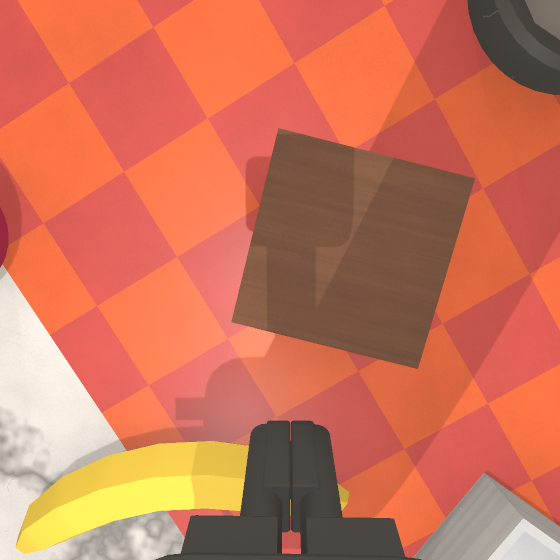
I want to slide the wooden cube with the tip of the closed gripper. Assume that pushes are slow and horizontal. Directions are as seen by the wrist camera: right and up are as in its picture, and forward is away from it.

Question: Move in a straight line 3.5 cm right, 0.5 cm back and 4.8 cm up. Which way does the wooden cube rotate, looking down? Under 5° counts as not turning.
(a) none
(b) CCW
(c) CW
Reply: b

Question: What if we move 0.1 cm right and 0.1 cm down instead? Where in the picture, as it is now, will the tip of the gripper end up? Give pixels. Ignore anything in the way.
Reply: (293, 443)

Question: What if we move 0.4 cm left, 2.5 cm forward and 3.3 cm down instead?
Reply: (278, 491)

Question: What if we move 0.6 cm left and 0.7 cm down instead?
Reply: (273, 459)

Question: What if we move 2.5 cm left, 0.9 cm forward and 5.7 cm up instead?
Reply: (226, 285)

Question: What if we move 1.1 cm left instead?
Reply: (260, 441)
